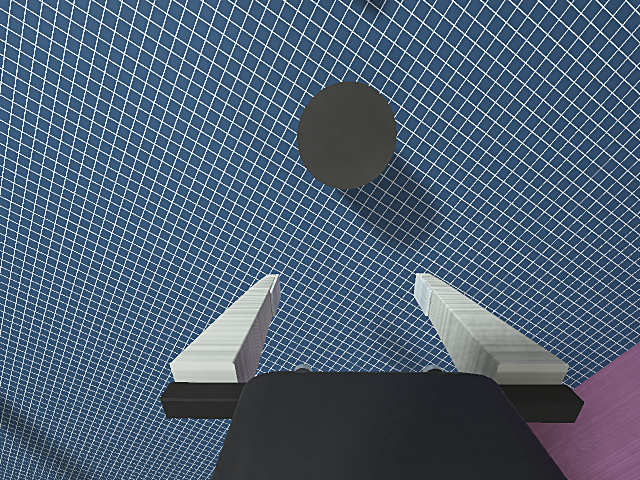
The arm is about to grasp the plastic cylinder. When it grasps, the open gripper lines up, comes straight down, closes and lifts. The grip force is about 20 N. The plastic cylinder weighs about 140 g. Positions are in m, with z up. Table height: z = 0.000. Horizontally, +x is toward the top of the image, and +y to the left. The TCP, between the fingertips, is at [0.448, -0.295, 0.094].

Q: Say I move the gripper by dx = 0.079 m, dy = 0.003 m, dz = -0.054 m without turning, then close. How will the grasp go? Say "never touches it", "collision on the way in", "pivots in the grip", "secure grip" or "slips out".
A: secure grip

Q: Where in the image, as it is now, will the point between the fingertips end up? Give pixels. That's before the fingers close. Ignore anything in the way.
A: [340, 132]
